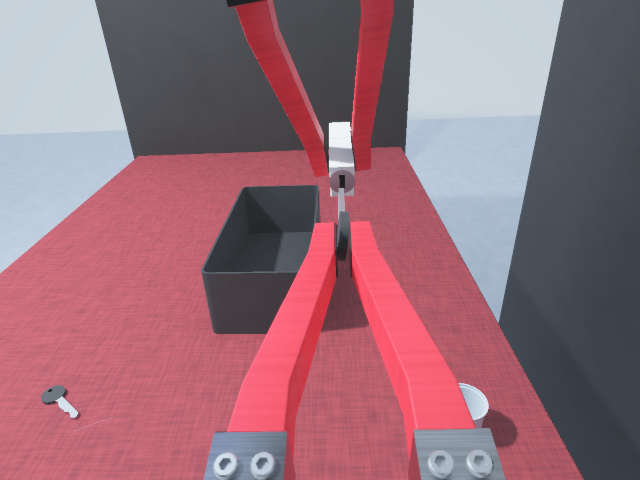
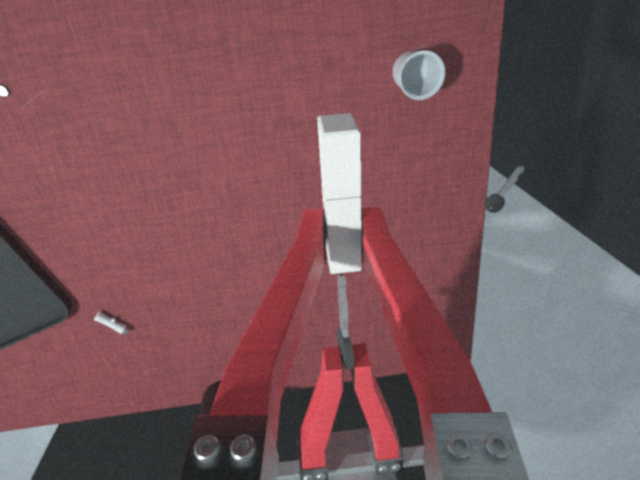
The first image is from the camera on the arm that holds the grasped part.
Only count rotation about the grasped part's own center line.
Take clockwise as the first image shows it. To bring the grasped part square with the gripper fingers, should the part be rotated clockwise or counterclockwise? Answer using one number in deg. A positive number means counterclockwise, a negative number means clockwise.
+7
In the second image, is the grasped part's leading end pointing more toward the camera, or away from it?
Toward
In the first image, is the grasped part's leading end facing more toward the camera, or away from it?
Away
